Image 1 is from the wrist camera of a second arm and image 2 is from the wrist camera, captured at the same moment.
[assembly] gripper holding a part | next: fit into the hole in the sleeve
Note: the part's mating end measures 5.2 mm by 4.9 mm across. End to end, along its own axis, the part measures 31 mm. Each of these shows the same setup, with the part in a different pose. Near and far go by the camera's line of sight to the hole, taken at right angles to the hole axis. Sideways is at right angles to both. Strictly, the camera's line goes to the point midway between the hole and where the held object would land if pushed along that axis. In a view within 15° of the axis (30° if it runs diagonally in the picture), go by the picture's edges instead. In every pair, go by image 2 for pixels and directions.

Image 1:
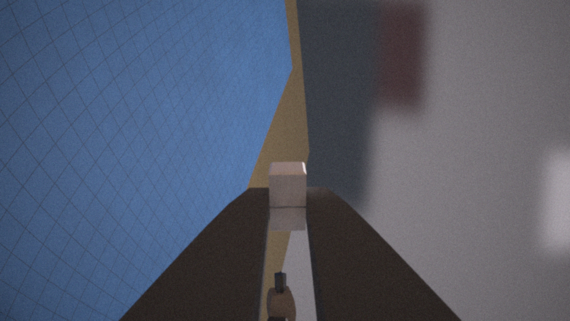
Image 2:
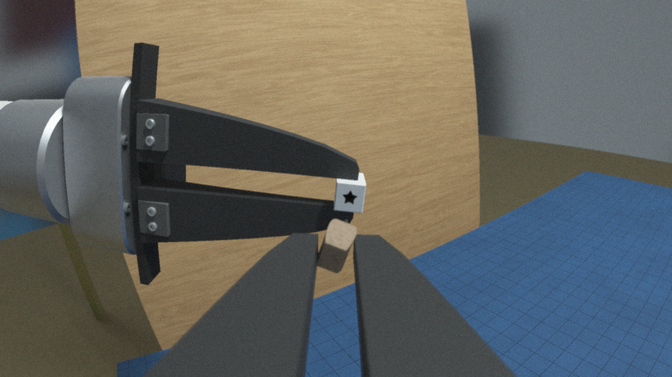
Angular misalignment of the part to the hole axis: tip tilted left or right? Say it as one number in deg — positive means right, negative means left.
8
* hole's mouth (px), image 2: (349, 197)

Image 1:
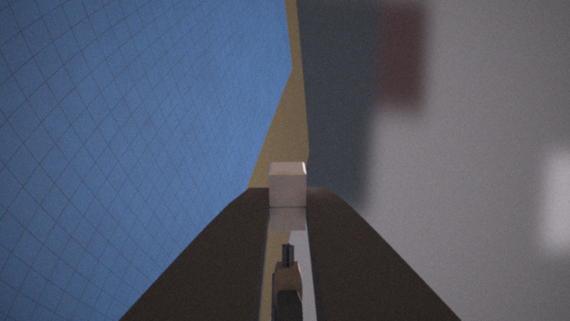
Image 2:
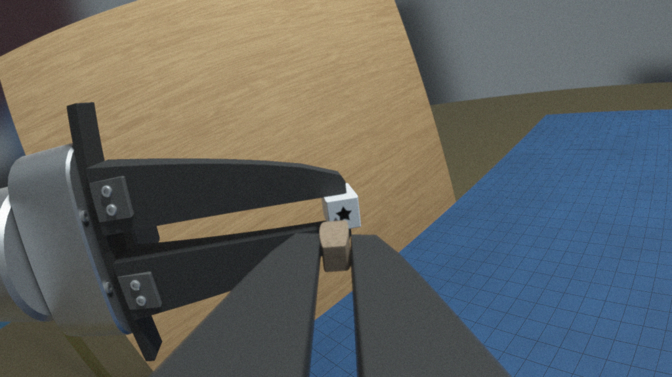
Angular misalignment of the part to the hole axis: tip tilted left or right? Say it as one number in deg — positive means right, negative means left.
9
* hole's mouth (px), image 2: (344, 214)

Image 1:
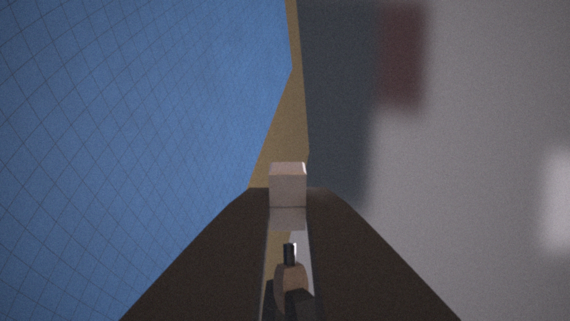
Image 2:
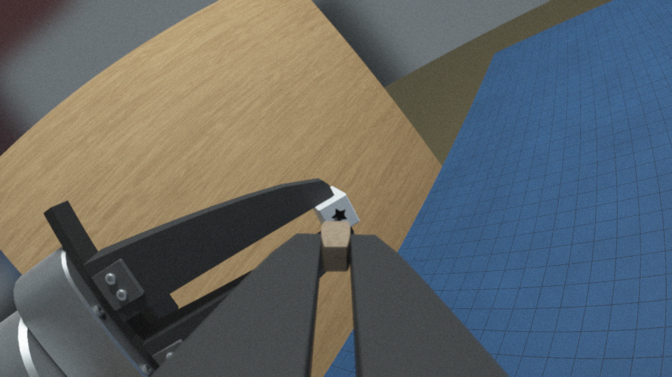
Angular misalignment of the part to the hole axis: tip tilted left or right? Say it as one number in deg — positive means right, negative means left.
15
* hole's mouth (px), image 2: (339, 215)
